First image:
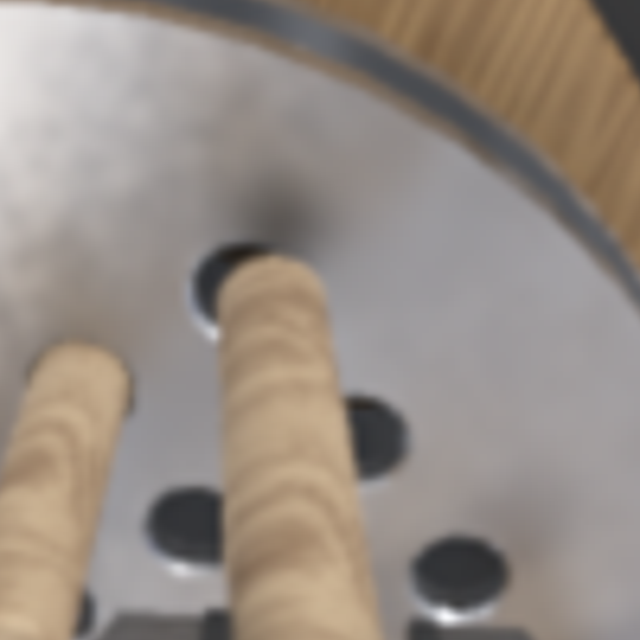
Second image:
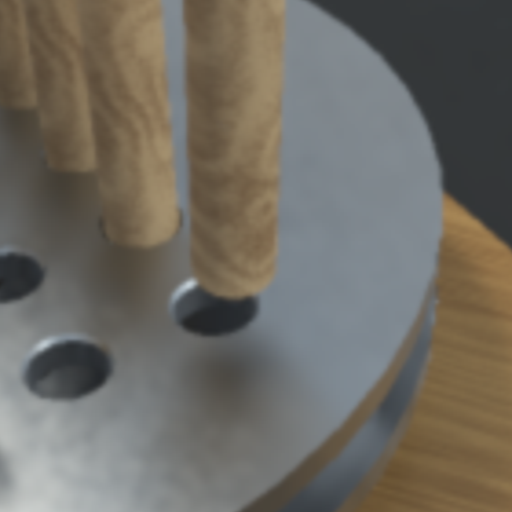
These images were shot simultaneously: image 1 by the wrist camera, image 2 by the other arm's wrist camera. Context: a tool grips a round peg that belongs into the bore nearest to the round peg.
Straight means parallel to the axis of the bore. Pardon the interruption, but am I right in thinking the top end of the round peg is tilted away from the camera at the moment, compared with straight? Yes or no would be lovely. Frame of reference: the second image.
No
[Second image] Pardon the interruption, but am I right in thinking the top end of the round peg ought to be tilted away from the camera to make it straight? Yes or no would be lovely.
Yes
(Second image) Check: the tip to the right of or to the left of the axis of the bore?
Right
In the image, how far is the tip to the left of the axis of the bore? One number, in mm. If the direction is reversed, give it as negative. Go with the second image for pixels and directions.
-3
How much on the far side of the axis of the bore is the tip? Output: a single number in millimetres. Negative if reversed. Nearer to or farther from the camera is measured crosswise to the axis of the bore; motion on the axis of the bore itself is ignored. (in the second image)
-4
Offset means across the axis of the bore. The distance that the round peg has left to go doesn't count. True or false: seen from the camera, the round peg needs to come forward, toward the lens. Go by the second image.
False
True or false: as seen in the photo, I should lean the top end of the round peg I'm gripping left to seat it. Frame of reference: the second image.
True
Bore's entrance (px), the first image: (244, 293)
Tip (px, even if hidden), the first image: (271, 304)
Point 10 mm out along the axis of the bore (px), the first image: (238, 331)
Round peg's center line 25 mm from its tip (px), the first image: (281, 405)
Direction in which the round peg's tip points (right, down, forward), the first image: [-0.13, -0.45, 0.88]
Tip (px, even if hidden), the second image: (233, 271)
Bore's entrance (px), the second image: (214, 304)
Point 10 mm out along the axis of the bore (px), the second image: (211, 255)
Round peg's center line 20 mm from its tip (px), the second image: (233, 169)
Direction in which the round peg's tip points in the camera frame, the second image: [-0.06, 0.61, 0.79]
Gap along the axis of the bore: 10 mm
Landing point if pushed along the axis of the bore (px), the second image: (236, 322)
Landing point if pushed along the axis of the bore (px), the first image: (276, 266)
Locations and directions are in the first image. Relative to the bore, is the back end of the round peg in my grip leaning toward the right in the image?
Yes
